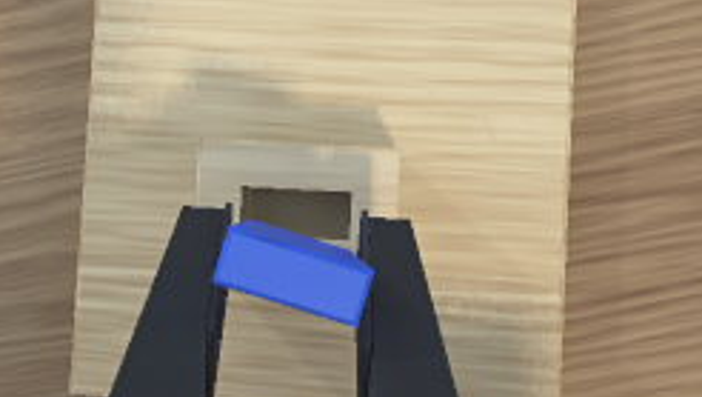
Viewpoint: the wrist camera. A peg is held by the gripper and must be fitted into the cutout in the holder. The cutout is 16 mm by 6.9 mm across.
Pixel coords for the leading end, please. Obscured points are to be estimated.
(293, 254)
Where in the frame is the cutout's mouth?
(295, 213)
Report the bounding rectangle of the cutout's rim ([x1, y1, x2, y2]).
[238, 185, 352, 240]
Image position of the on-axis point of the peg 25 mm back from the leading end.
(293, 263)
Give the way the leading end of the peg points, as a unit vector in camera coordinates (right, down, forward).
[0.04, 0.07, 1.00]
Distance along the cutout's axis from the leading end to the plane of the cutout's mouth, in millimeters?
Unclear when looking along the axis: roughly 0 to 13 mm. A side view would settle it.
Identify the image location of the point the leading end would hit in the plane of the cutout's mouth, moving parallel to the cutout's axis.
(294, 254)
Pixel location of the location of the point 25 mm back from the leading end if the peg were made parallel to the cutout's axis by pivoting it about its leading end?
(276, 261)
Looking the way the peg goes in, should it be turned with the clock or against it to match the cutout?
Against it
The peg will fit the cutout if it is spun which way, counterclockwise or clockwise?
counterclockwise
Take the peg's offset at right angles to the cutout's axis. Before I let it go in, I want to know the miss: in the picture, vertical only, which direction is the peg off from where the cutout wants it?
Down
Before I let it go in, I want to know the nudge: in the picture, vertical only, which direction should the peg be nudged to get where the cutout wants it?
Up
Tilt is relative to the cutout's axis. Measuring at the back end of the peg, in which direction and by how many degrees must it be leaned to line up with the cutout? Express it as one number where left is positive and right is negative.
+5°
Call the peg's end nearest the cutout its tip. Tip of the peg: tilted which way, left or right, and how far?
5° to the left
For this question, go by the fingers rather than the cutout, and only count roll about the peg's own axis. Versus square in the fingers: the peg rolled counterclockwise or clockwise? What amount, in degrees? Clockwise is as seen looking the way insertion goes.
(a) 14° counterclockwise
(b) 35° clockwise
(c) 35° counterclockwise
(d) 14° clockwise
d
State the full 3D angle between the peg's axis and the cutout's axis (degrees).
5
